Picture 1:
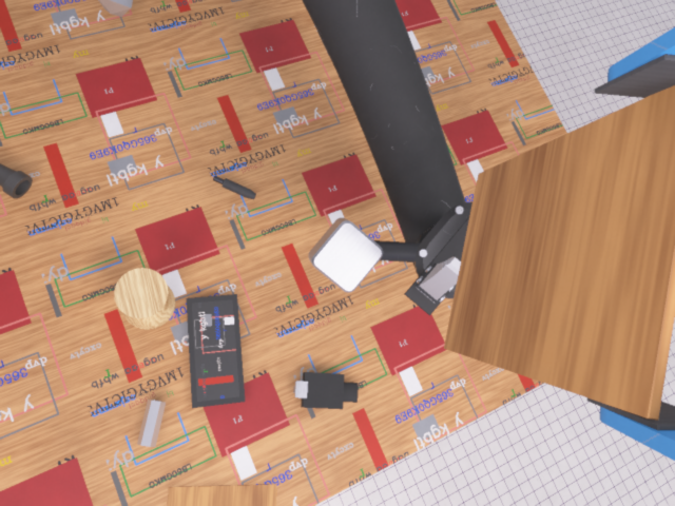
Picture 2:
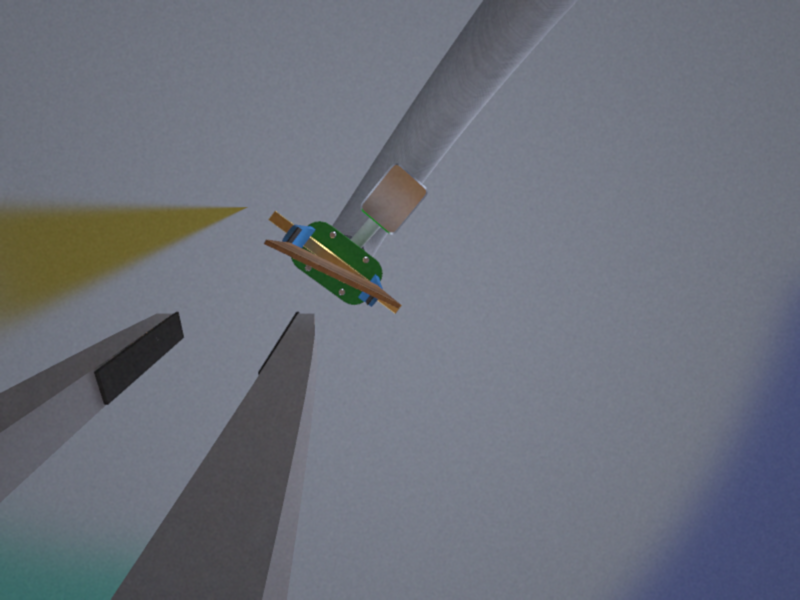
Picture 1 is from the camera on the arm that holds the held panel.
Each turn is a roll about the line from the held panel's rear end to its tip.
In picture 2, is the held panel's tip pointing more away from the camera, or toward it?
Toward
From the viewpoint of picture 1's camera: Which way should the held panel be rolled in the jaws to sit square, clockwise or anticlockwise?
Anticlockwise
